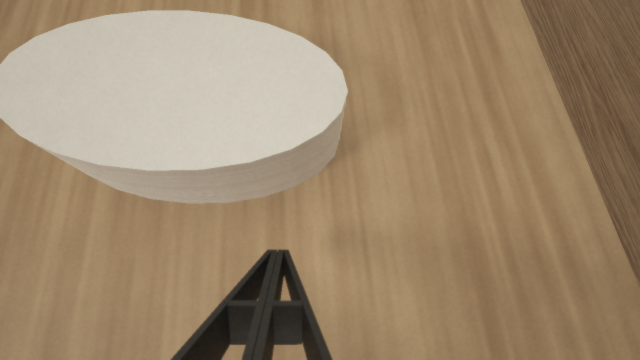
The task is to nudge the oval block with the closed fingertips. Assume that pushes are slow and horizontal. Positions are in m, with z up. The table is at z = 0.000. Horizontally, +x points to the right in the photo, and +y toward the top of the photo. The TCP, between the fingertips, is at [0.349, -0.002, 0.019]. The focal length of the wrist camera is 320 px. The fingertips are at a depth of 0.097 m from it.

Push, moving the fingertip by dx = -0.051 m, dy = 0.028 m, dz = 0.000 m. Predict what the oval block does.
It slides, and turns clockwise by about 10° (seen from above).
